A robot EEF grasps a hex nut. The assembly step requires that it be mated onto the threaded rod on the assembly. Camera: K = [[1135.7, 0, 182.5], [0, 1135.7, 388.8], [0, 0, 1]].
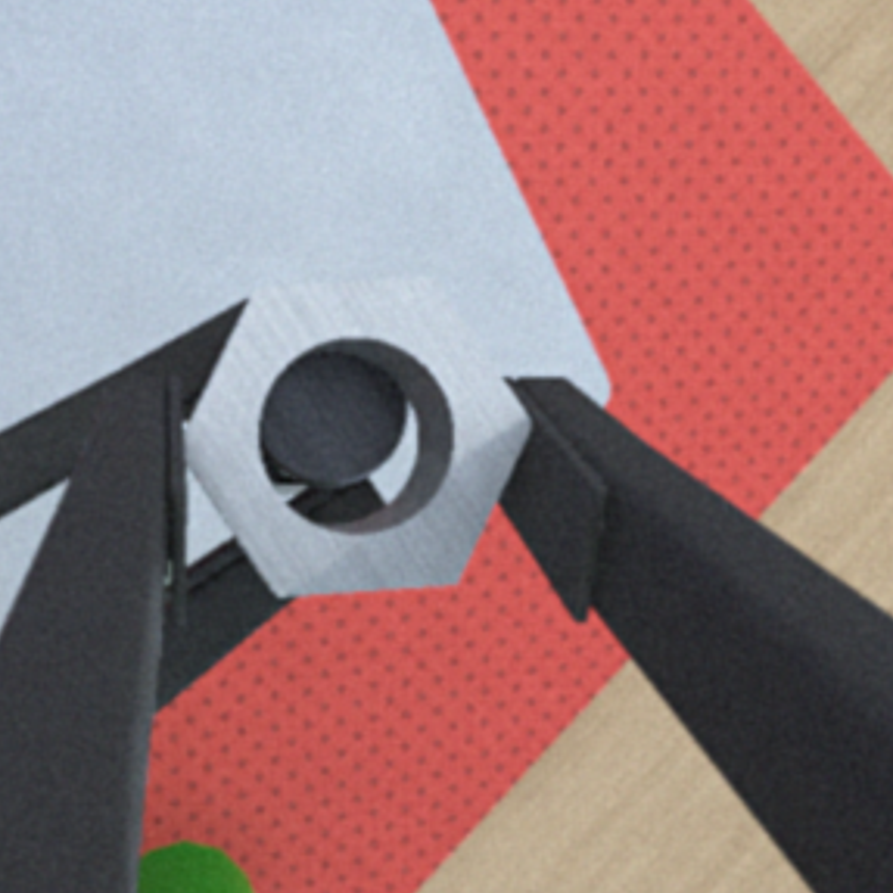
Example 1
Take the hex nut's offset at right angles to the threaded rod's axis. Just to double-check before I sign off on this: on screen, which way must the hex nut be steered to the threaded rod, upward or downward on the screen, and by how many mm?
Upward, 4.6 mm
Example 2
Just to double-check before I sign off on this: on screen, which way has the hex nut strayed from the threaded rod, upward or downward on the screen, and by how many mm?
Downward, 4.6 mm
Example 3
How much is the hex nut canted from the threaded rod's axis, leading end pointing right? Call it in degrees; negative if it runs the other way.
0
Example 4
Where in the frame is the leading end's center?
(331, 437)
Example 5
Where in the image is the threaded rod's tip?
(329, 405)
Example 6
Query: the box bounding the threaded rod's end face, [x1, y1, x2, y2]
[254, 330, 405, 481]
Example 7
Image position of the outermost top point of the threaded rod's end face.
(329, 330)
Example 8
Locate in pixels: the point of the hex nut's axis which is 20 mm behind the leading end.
(355, 435)
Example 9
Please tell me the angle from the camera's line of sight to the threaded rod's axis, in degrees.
10°
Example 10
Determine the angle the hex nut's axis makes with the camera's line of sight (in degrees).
9°
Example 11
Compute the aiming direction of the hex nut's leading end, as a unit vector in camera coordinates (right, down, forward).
[-0.02, 0.06, 1.00]
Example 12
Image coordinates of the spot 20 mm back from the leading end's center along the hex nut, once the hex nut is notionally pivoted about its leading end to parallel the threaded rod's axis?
(356, 432)
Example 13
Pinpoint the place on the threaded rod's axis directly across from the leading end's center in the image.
(330, 405)
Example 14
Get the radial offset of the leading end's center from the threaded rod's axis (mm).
4.6 mm
